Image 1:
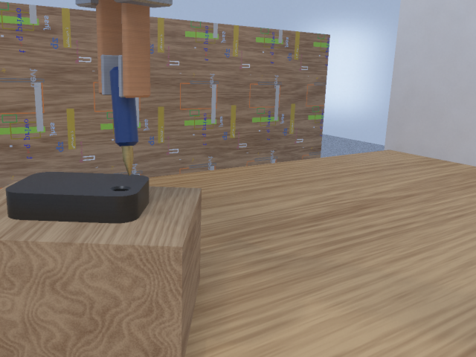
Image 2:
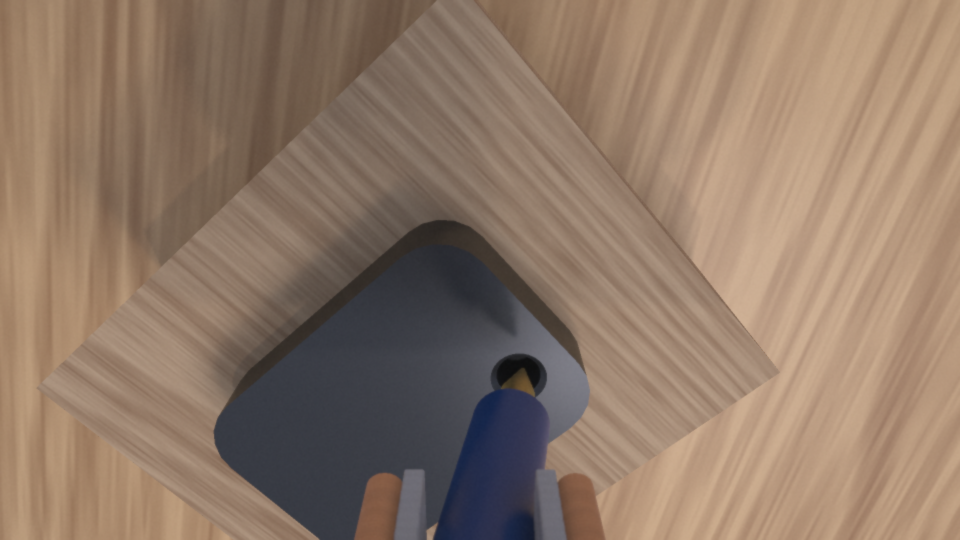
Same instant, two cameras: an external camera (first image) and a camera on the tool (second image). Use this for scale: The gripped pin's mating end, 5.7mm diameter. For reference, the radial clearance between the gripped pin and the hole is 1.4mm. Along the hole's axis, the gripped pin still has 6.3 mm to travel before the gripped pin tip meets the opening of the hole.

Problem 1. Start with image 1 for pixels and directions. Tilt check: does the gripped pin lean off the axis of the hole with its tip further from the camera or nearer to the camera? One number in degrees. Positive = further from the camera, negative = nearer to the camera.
-9

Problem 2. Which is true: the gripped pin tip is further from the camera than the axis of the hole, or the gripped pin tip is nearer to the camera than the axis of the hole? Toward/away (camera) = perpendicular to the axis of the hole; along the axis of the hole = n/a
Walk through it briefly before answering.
Image 1: tip at [129, 175], hole at [120, 188]
Image 2: tip at [522, 370], hole at [518, 378]
Let g be the gap along the axis, d the offset away from image 1's camera, and s the offset to the right in image 1
s ≈ 4.6 mm
In image 1 it looks 6.9 mm out along the axis: 0.97 g + 0.26 d = 6.9
In image 2 it looks 0.8 mm across the axis (right is positive): -0.76 d + 0.65 s = 0.8
Solving: g = 6.3 mm, d = 2.9 mm
=> further

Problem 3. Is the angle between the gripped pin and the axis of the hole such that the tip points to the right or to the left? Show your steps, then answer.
Tip at [129, 175]
30 mm back along its center line: [125, 118]
If it were straight, that would be at [128, 118]
The difference has a component of 3.3 px to the left
At about 1.98 px/mm, that's 3.3 / 1.98 = 1.7 mm
Its tail end leans asin(1.7 / 30) = 3° that way, so its tip points to the right
=> right
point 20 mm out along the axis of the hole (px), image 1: [119, 151]
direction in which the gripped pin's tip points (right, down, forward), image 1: [0.05, 0.99, 0.10]
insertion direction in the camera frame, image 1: [-0.04, 0.97, 0.23]
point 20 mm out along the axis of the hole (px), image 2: [525, 442]
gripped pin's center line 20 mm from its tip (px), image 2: [509, 431]
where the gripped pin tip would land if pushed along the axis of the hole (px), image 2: [520, 353]
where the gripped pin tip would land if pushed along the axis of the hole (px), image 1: [129, 186]

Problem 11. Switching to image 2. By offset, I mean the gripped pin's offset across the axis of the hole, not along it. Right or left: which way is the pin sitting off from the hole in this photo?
right

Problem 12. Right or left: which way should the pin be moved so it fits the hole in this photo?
left
